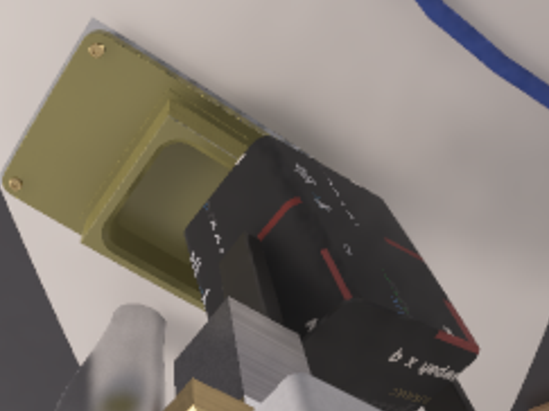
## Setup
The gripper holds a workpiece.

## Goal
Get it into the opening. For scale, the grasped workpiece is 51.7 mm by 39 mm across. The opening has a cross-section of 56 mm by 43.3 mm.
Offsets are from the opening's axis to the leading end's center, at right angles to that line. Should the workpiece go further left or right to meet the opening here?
left

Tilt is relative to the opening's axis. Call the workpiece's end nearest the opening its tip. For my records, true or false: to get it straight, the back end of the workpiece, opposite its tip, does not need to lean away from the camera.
True

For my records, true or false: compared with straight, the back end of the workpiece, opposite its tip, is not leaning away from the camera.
False

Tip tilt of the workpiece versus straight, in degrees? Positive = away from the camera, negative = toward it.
-10.3°

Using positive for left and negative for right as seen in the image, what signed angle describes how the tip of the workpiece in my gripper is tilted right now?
10.0°

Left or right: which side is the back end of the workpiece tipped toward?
Right

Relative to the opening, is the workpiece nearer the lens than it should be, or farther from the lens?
Nearer
